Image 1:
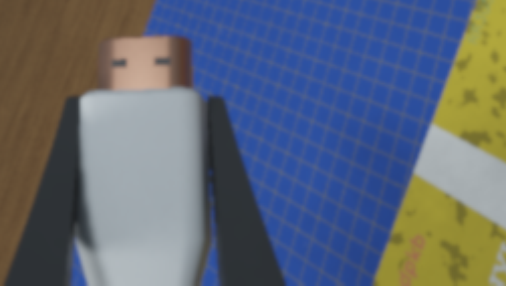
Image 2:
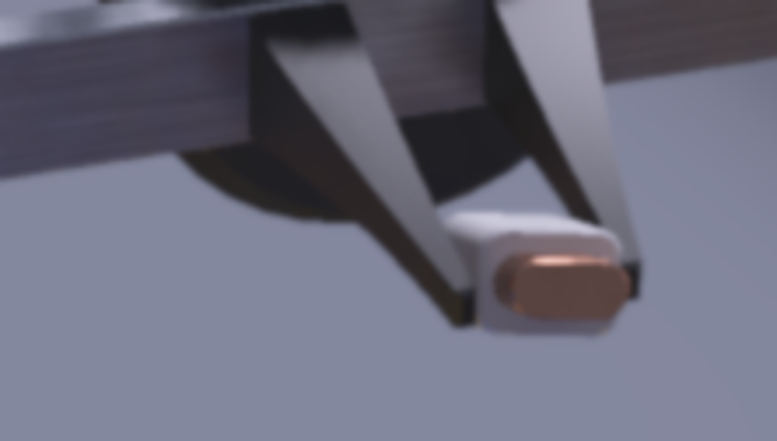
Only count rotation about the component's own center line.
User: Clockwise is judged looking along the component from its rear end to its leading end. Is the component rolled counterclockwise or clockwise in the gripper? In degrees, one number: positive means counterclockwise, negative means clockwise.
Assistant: 11

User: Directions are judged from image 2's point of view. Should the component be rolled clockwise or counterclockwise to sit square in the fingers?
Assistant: counterclockwise

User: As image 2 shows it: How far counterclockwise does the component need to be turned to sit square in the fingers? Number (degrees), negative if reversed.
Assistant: 11
